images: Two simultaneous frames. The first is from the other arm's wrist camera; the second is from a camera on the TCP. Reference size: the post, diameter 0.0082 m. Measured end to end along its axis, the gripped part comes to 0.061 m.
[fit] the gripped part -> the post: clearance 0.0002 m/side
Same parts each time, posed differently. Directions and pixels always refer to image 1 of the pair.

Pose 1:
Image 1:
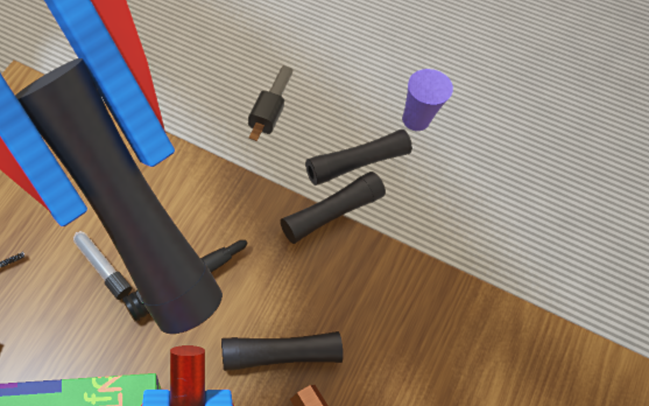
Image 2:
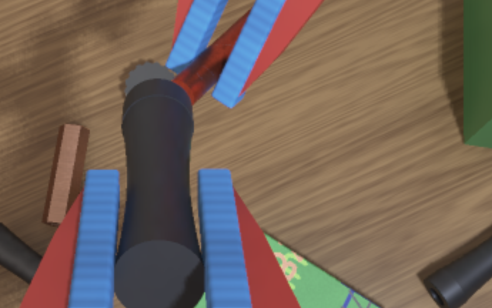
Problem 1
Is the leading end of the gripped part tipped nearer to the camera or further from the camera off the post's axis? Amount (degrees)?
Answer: further, 19°
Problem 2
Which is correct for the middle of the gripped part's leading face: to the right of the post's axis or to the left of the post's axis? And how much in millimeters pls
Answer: right, 1 mm
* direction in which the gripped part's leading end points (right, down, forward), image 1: [0.47, 0.81, 0.36]

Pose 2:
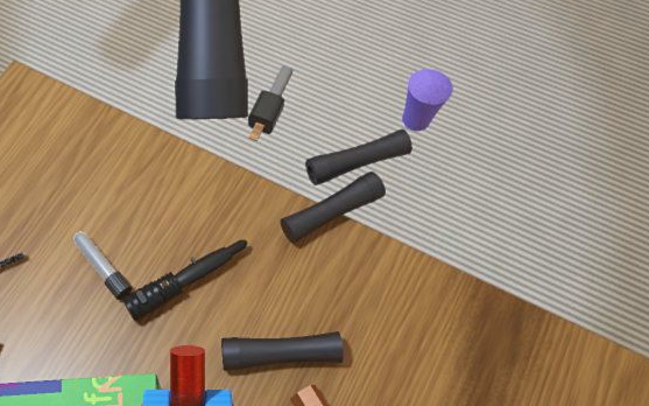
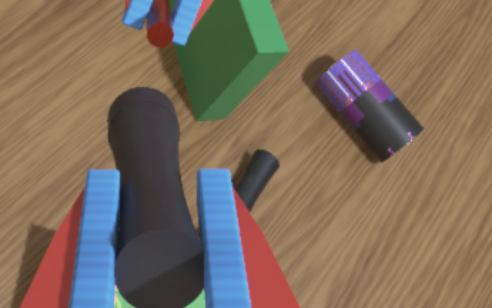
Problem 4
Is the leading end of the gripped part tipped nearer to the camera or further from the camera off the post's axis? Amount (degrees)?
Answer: further, 3°
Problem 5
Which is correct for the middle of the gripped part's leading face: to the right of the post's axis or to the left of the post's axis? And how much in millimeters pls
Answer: right, 6 mm
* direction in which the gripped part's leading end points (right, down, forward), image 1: [0.03, 0.99, 0.15]
